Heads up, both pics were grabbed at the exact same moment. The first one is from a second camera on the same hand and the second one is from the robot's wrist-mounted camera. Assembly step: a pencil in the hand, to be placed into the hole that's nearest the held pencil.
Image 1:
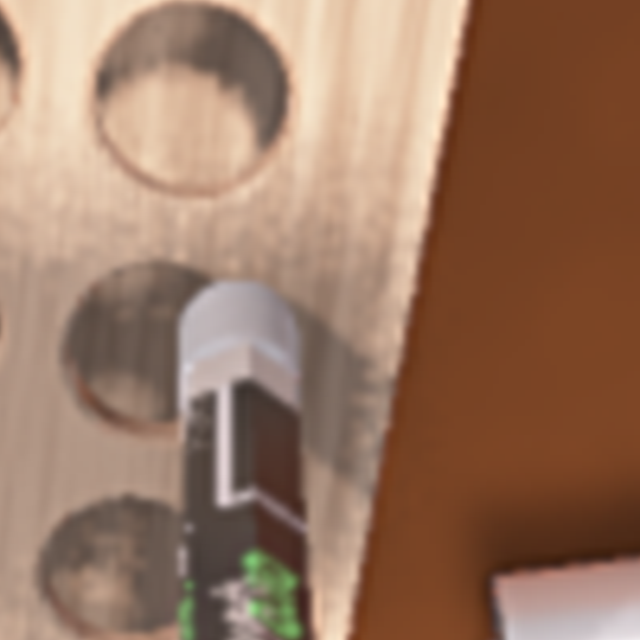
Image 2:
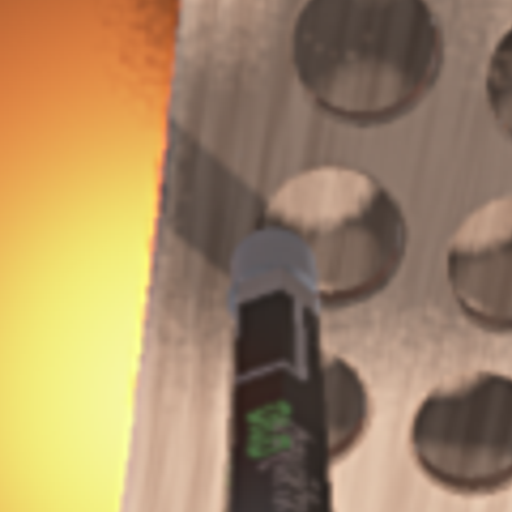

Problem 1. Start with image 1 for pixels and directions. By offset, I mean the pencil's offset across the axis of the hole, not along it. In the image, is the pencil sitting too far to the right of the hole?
Yes
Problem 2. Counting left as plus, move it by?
6.5 mm
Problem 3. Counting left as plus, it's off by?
-6.5 mm
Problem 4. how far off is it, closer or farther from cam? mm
closer, 3.0 mm
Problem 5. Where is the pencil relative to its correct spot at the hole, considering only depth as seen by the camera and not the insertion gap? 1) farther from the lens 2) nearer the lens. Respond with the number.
2
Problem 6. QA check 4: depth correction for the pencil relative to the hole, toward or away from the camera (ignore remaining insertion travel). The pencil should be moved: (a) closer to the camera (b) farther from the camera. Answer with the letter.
b
